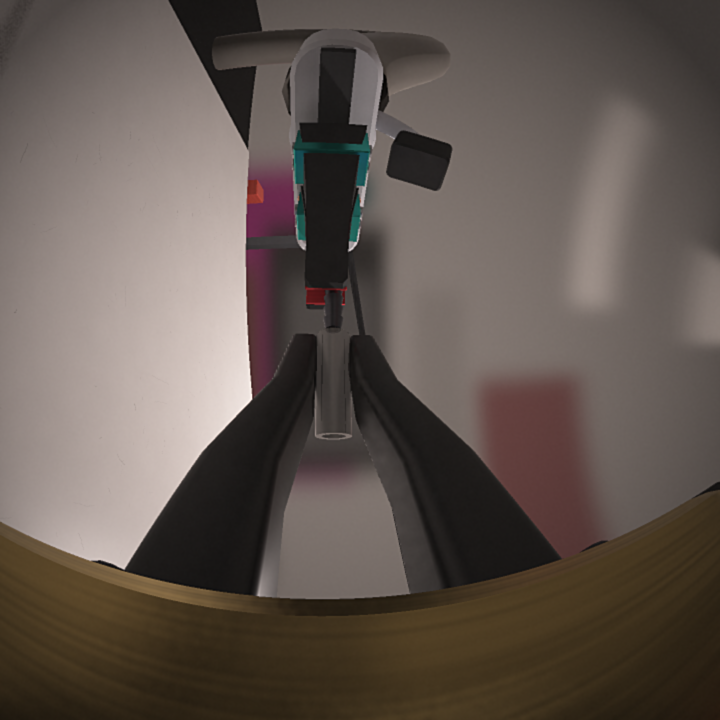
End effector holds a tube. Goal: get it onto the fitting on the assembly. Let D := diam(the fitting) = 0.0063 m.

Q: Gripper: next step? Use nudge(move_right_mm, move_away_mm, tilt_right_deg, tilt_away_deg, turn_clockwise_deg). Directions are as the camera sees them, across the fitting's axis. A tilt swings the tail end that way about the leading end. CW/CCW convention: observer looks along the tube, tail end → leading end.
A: nudge(0.0, 0.0, 0, 0, 0)
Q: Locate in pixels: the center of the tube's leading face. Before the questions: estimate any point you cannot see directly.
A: [333, 335]
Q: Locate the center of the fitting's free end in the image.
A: [333, 329]
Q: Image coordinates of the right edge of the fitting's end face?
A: [341, 329]
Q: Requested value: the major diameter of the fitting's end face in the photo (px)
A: 16 px
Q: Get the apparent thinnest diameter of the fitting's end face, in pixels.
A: 8 px
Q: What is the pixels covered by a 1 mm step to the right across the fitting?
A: 3.2
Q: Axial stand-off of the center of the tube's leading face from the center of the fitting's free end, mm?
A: 1.9 mm
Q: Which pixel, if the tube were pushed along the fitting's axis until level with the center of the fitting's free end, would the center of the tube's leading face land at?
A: [333, 329]
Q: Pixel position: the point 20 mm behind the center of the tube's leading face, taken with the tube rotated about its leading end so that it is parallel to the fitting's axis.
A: [332, 398]
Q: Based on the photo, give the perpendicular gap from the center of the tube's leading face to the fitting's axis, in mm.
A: 0.0 mm
